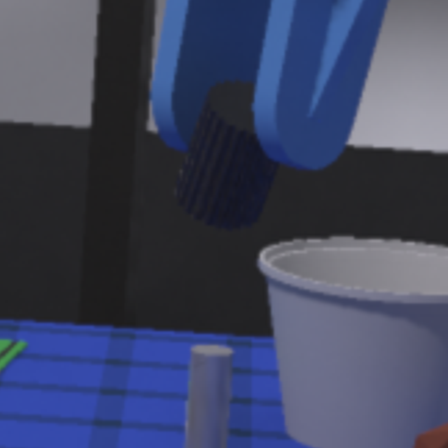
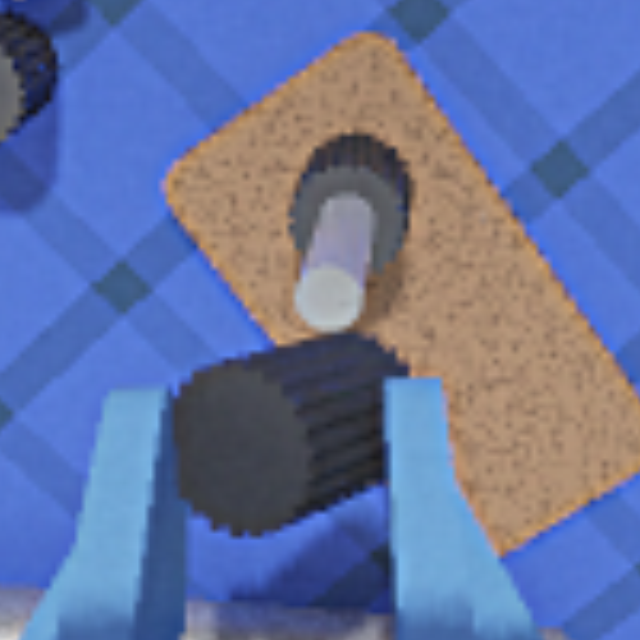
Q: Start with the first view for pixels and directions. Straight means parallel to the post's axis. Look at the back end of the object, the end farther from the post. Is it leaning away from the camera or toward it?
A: Toward it
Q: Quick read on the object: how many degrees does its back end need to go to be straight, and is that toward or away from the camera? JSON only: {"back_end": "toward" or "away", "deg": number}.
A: {"back_end": "away", "deg": 25}
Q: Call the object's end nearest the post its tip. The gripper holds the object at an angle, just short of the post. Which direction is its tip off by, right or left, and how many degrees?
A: Left, 13 degrees
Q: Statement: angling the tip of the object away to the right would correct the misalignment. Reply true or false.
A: true
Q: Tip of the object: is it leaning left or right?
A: Left.
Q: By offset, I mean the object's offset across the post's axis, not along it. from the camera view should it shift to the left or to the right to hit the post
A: to the right
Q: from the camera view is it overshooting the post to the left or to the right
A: to the left
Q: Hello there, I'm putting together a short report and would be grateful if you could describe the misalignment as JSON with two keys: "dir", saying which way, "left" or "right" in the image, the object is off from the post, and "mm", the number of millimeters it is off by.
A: {"dir": "left", "mm": 1}
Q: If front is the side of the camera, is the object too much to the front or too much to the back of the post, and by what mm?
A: Too much to the back, 5 mm.
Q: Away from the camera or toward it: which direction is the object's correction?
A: Toward the camera.
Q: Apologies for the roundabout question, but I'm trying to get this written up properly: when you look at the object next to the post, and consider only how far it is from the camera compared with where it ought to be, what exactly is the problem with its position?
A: It's too far from the camera
